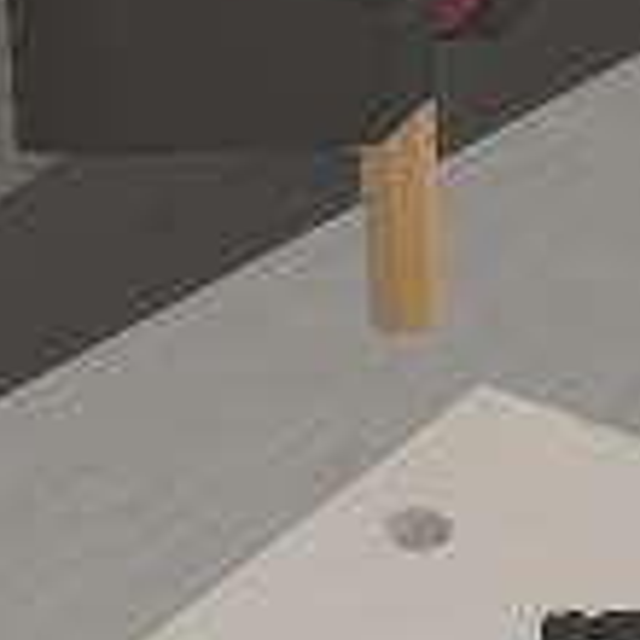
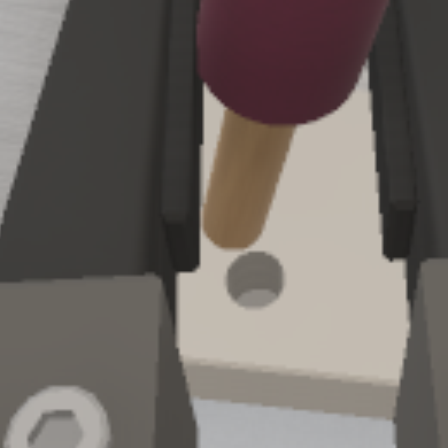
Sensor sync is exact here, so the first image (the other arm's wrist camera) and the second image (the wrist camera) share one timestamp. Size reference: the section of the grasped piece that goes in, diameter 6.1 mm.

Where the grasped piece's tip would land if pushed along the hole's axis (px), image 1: [398, 514]
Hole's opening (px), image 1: [416, 529]
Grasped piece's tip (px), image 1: [405, 314]

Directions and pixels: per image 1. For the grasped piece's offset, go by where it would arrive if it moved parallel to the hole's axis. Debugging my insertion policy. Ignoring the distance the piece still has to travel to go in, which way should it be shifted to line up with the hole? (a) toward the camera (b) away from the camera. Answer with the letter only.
a
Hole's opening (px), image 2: [255, 279]

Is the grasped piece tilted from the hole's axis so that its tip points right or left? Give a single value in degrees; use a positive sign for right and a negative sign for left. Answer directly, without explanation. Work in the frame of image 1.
+4

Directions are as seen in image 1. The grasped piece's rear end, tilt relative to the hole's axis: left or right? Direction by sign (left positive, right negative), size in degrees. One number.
+4
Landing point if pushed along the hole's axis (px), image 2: [242, 302]
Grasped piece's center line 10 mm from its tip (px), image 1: [400, 217]
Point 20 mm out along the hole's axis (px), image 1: [424, 334]
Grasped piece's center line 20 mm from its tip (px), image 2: [261, 115]
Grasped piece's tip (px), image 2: [233, 219]

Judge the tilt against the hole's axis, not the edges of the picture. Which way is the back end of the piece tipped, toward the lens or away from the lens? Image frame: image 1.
Toward the lens
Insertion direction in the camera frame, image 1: [-0.03, 0.84, 0.53]

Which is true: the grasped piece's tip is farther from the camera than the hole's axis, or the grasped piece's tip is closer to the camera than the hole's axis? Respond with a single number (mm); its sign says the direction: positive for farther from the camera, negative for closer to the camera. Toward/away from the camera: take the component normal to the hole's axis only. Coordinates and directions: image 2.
-2
